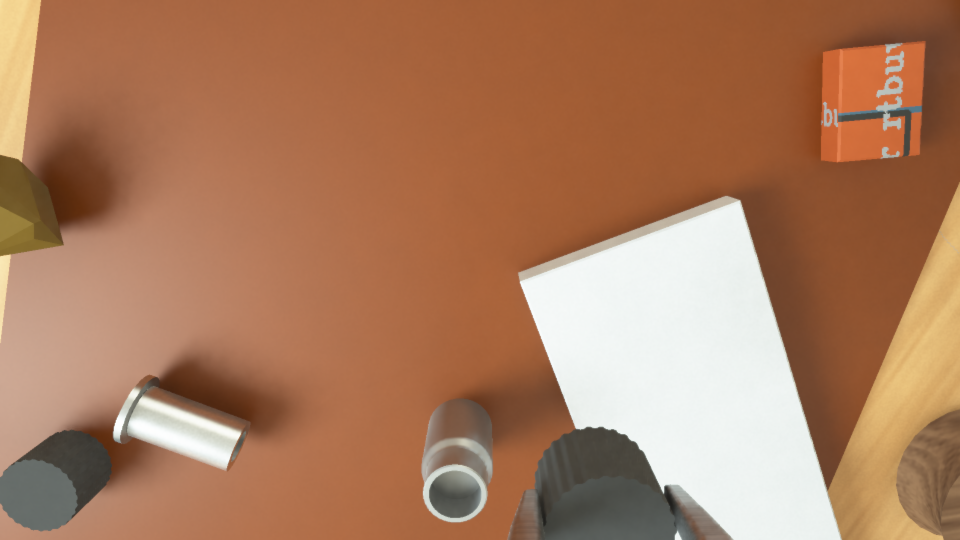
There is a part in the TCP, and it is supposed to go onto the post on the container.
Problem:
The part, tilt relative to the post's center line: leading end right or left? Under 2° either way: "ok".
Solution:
ok

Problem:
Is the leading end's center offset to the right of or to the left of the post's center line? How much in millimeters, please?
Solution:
31.9 mm right

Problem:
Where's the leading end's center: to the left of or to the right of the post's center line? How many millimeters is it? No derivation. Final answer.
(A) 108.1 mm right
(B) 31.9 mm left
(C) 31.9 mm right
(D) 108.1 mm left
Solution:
C

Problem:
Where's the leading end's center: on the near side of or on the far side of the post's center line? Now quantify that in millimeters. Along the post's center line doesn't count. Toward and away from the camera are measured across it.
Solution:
22.2 mm to the near side

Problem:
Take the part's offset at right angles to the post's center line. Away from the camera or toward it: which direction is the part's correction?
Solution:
Away from the camera.

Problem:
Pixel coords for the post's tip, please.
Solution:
x=455, y=494

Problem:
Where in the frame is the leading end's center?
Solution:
x=592, y=480

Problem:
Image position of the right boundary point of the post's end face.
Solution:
x=487, y=492

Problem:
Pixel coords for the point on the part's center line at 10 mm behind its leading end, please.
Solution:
x=600, y=507

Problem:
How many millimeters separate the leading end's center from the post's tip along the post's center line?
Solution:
35.5 mm

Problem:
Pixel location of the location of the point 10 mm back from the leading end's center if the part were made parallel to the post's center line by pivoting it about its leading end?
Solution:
x=600, y=507

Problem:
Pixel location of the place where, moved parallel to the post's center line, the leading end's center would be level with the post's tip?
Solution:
x=570, y=407
